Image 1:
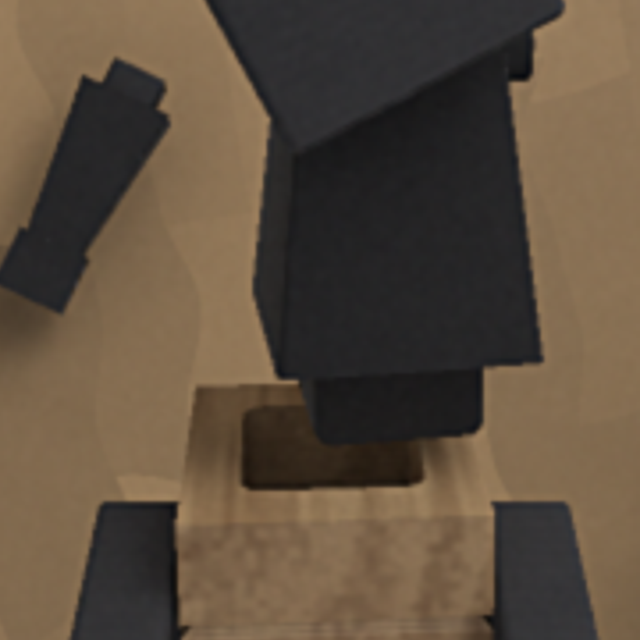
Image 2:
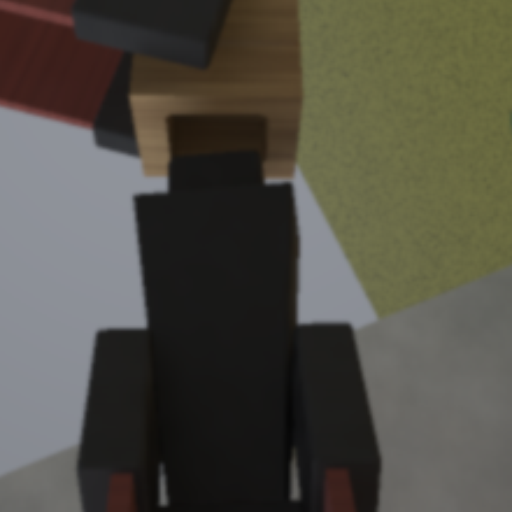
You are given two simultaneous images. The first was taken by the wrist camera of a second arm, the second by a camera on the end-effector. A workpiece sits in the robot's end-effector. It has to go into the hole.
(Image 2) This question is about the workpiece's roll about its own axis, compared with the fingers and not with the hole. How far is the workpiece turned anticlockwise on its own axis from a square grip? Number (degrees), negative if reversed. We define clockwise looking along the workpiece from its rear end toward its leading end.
+6
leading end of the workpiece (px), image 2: [218, 173]
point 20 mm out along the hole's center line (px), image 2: [215, 266]
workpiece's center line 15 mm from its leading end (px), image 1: [385, 238]
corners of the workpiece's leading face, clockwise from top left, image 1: [300, 383], [443, 374], [481, 435], [320, 446]
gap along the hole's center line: 3.1 mm
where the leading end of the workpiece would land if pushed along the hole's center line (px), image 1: [386, 441]
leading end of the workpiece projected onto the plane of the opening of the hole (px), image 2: [219, 156]
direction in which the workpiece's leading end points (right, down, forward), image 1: [0.01, 0.99, 0.15]
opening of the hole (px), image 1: [329, 443]
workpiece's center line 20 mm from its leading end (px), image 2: [223, 301]
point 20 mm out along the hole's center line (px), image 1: [326, 221]
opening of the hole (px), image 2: [217, 140]
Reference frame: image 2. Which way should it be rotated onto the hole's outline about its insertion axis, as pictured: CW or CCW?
CW
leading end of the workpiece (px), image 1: [386, 408]
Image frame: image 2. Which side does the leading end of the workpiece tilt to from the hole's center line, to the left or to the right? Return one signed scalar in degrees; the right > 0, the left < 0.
-3
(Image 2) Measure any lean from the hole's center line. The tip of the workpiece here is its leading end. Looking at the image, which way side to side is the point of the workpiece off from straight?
Left
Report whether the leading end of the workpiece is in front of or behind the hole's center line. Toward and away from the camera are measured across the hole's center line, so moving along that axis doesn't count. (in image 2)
behind
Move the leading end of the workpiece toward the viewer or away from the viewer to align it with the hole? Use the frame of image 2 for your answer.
toward
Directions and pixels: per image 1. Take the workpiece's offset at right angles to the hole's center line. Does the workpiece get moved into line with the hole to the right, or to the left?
left
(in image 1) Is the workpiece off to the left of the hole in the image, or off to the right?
It's off to the right.
